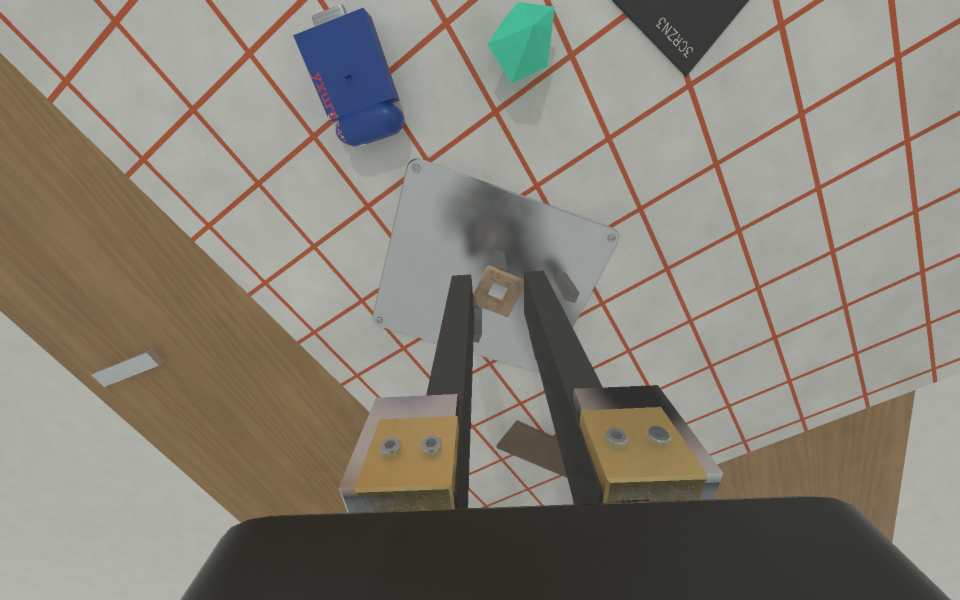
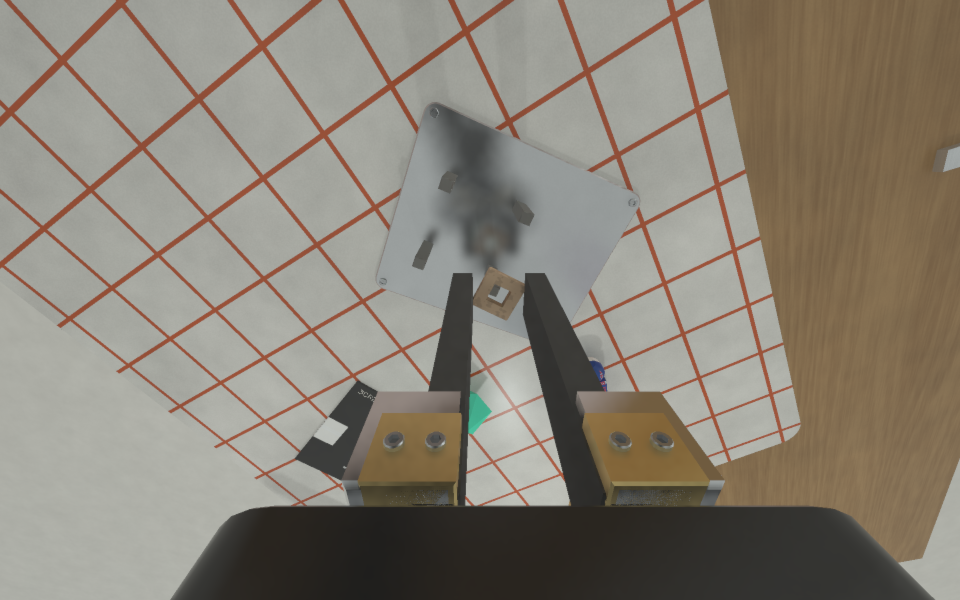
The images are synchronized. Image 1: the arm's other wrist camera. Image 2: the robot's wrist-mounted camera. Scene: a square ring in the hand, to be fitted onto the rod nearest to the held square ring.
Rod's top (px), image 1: [500, 273]
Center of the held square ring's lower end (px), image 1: [497, 289]
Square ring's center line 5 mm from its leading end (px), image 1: [498, 293]
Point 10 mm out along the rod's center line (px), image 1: [501, 280]
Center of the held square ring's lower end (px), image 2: [498, 292]
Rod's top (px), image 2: [493, 291]
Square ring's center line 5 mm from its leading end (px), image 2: [498, 295]
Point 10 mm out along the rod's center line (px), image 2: [494, 298]
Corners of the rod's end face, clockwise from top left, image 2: [490, 285], [499, 288], [495, 296], [487, 293]
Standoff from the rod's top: 11 mm
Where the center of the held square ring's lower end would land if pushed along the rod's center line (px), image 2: [496, 283]
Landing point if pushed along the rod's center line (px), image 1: [496, 281]
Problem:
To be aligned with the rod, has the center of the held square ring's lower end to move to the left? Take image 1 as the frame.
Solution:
No
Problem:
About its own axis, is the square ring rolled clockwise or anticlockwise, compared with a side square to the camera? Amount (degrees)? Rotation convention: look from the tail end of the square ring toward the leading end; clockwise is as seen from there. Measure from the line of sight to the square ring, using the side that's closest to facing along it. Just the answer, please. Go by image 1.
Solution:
31° clockwise
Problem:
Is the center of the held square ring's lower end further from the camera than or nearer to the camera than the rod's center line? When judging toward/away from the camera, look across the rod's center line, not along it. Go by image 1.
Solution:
Further
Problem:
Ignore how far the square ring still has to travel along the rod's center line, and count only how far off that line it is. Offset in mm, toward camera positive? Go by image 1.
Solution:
-4 mm
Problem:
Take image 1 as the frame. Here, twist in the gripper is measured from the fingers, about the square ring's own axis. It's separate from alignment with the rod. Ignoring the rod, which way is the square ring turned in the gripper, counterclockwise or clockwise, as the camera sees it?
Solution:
It's turned clockwise in the gripper.
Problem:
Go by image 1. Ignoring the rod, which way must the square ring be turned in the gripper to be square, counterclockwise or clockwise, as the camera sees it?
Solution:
It must be turned counterclockwise in the gripper.
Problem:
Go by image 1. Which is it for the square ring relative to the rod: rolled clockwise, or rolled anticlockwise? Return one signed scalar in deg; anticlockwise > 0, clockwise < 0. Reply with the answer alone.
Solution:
-5
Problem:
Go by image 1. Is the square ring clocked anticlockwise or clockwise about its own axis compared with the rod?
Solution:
Clockwise
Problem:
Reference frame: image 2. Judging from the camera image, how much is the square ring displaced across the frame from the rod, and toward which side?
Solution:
2 mm toward the right
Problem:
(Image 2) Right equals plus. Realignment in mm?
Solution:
-2 mm
